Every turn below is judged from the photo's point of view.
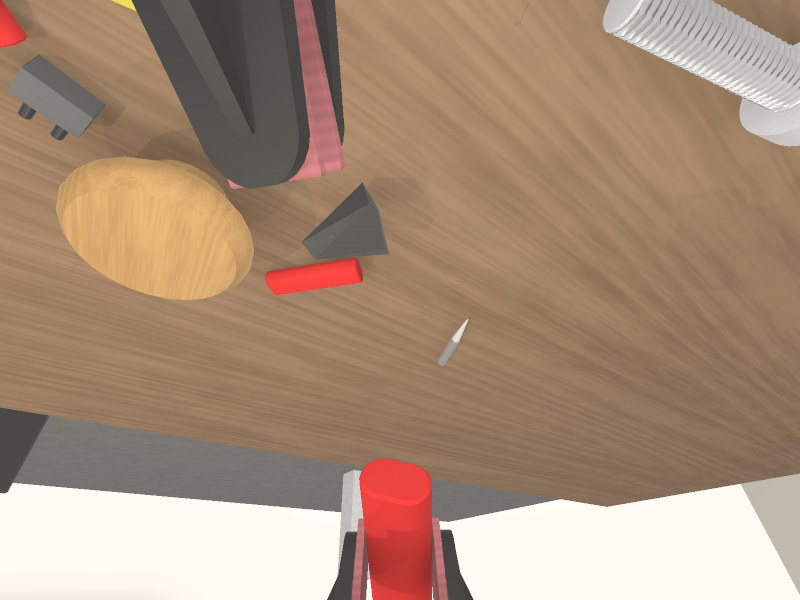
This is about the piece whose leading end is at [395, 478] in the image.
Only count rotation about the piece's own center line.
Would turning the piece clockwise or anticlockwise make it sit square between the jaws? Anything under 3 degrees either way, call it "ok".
anticlockwise
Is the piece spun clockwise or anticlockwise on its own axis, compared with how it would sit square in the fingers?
clockwise
